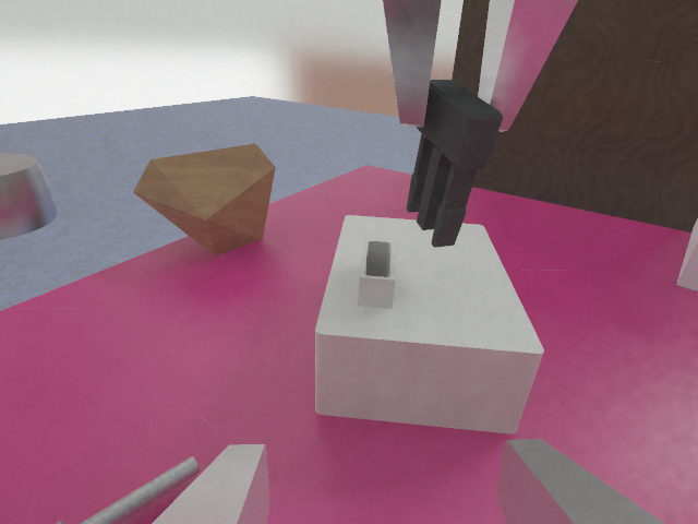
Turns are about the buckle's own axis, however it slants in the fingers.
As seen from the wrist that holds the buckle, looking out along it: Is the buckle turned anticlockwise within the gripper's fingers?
Yes
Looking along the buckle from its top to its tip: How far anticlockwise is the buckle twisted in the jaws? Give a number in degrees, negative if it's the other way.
22
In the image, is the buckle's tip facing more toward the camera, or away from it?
Away
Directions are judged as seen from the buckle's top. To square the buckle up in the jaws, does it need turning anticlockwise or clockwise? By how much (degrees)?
Clockwise, 22°
